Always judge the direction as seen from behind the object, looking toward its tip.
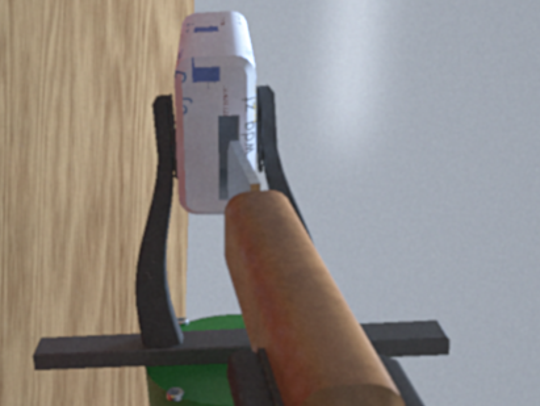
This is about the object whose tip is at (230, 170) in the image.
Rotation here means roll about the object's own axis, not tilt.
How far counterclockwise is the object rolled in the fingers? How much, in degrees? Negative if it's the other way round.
7
